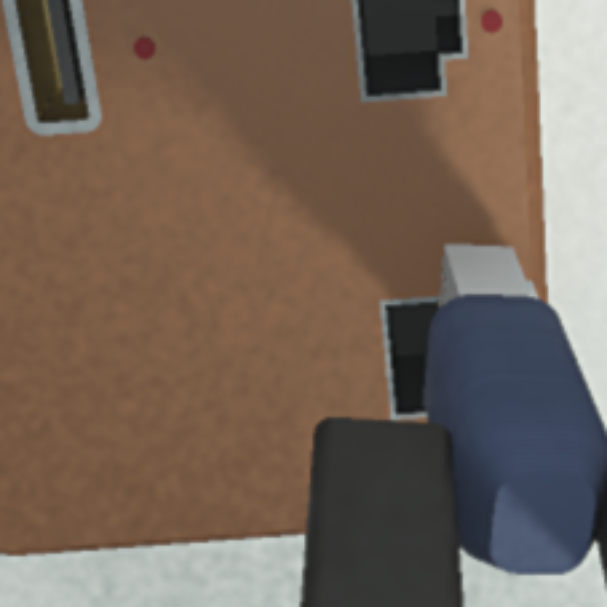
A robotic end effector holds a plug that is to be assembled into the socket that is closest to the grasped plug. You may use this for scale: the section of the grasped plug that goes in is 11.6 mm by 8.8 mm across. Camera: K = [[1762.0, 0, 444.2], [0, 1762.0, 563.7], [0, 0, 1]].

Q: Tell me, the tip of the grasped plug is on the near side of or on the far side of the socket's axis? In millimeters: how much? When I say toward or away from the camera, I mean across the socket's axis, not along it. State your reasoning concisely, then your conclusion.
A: Tip at (472, 301), socket at (425, 358)
Gap along the axis ≈ 2.8 mm
Pushed straight in, it lands at (471, 291)
Its miss has a component of 63.4 px to the near side
Scale that way ≈ 9.37 px/mm
Offset = 63.4 / 9.37 = 6.8 mm
Final answer: near side, 6.8 mm
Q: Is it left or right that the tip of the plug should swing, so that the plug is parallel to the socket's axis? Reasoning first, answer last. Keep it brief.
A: Tip at (472, 301)
30 mm back along its center line: (515, 437)
If it were straight, that would be at (488, 438)
The difference has a component of 27.1 px right
At about 12.14 px/mm, that's 27.1 / 12.14 = 2.2 mm
Its rear end leans asin(2.2 / 30) = 4° that way, so its tip points left
Final answer: right
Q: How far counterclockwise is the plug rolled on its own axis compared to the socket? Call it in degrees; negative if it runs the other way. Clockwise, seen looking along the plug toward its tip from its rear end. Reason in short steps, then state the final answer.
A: Across its tip, its midline runs from (427, 299) to (517, 303)
Matched to the socket, that would run from (427, 306) to (517, 297)
So it's rolled about 9° clockwise
Final answer: -9
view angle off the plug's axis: 23°
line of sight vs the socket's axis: 24°
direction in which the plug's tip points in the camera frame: [-0.10, -0.50, 0.86]
